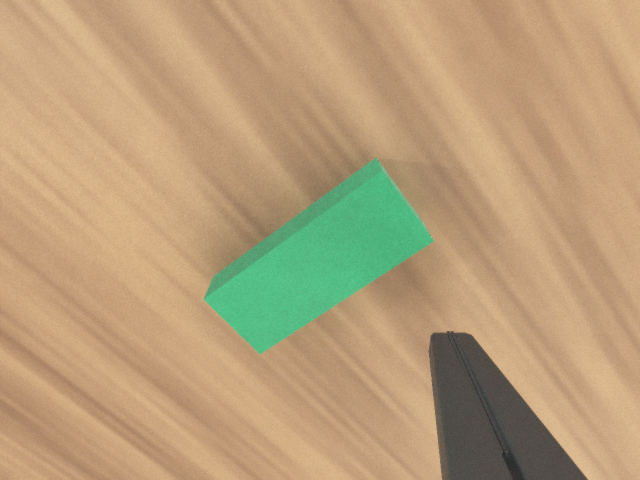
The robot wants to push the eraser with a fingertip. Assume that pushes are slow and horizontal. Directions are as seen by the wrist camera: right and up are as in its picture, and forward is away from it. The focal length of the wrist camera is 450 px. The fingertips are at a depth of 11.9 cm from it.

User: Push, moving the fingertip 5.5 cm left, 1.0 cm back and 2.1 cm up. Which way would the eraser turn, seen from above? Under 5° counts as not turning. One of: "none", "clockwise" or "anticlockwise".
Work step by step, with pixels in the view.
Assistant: The push goes from [448, 339] to [233, 260].
In the view, it goes mostly left.
The center of mass is at [315, 260].
The push's line passes below the center of mass.
Pushing left, below the center of mass, turns it clockwise.
Answer: clockwise

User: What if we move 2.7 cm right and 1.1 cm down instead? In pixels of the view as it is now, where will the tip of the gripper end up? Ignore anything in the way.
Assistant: [552, 381]

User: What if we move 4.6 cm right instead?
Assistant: [623, 339]
